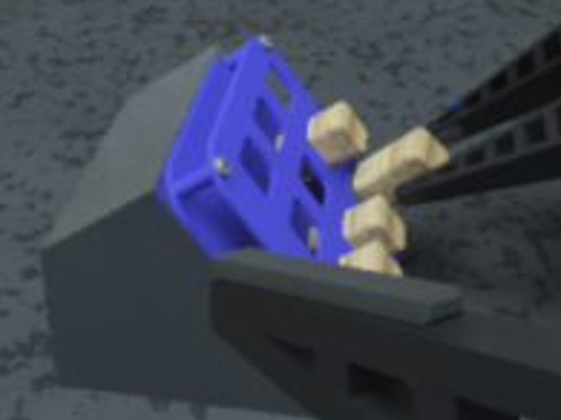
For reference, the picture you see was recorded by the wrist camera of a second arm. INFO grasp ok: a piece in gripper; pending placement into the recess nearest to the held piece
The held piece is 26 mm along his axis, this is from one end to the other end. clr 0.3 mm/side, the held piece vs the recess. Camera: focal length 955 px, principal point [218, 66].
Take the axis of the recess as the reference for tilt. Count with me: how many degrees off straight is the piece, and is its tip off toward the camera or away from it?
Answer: 12 degrees, away from the camera.
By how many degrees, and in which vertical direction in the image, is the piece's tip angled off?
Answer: 3° down
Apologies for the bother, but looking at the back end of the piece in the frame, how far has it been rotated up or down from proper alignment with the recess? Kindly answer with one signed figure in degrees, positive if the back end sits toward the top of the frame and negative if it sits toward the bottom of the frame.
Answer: +3°
